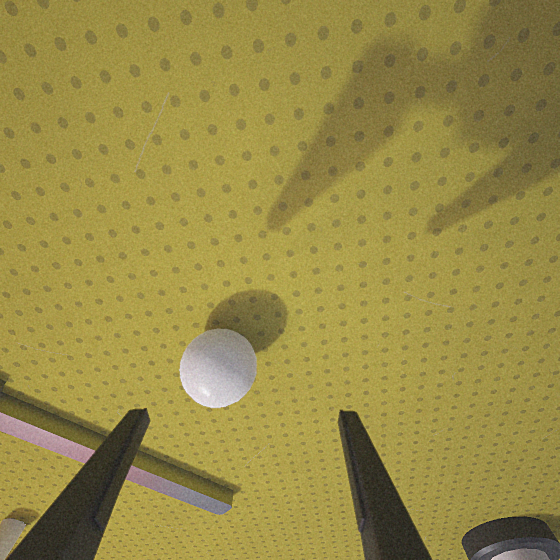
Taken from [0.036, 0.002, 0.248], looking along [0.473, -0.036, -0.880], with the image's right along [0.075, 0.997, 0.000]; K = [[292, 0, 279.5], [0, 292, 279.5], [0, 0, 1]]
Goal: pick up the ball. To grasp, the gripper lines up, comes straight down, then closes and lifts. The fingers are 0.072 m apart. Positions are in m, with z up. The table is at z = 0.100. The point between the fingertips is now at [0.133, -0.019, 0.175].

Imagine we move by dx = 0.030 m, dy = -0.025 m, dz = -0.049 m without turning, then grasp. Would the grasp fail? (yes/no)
no

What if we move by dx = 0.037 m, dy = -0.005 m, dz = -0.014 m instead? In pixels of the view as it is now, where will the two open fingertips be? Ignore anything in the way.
[171, 439] and [320, 440]

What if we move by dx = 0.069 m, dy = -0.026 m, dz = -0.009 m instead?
[145, 488] and [282, 488]
